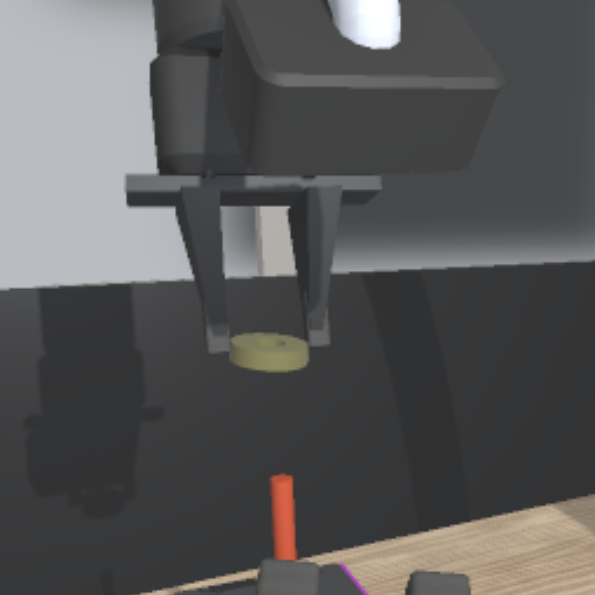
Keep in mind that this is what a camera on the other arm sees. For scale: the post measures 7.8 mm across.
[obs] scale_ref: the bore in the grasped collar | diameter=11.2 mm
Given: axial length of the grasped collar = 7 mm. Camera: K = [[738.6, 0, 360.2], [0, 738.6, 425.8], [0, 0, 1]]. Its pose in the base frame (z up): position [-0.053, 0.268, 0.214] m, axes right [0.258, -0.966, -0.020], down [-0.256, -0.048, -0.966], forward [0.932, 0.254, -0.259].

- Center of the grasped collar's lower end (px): (268, 361)
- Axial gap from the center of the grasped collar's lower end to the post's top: 39 mm
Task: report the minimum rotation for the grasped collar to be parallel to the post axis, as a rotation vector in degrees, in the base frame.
[-8, 3, 0]
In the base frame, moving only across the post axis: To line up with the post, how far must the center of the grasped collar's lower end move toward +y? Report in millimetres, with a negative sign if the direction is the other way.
-8
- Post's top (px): (281, 478)
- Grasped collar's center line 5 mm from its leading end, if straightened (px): (267, 347)
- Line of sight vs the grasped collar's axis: 75°
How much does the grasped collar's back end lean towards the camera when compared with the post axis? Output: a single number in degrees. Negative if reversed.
6
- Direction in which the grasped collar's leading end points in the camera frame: [-0.09, 0.94, 0.34]
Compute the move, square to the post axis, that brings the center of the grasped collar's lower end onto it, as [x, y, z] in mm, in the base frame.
[-12.5, -7.6, 0.0]
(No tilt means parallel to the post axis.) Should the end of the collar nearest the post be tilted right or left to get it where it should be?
right
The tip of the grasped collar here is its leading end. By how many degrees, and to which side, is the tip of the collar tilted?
6° to the left
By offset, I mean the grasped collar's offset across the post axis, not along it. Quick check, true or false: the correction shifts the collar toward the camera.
True
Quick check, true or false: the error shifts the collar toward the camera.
False
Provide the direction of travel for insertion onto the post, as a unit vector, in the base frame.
[0.00, 0.00, -1.00]
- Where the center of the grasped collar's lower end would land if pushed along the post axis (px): (274, 466)
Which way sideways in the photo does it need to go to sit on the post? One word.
right
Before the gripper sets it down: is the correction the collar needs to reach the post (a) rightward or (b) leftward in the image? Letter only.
a
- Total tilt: 8°
